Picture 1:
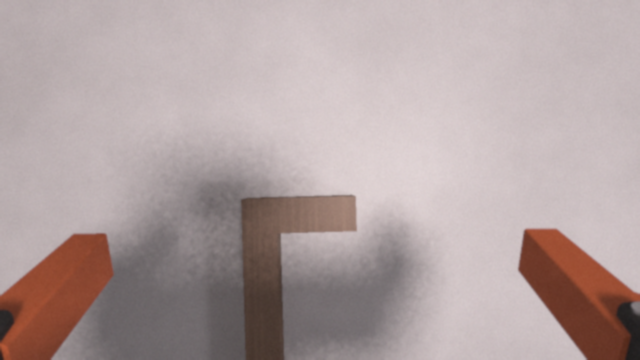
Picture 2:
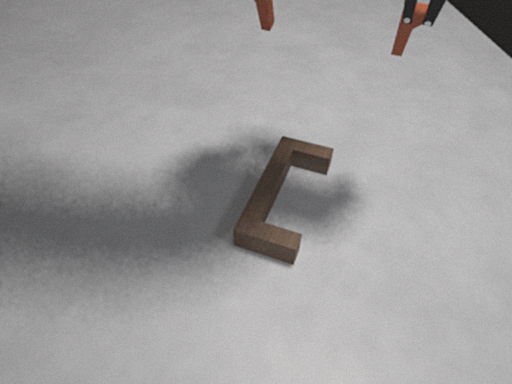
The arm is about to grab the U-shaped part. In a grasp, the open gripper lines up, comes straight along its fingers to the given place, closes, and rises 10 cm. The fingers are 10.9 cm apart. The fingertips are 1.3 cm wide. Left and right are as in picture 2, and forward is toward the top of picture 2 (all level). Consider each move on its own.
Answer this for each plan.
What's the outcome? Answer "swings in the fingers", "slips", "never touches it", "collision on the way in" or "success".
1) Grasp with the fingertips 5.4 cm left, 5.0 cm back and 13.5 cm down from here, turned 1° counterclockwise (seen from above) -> success
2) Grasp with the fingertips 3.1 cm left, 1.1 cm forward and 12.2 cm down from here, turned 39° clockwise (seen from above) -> never touches it
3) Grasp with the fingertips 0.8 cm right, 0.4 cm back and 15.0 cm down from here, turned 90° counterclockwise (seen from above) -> success
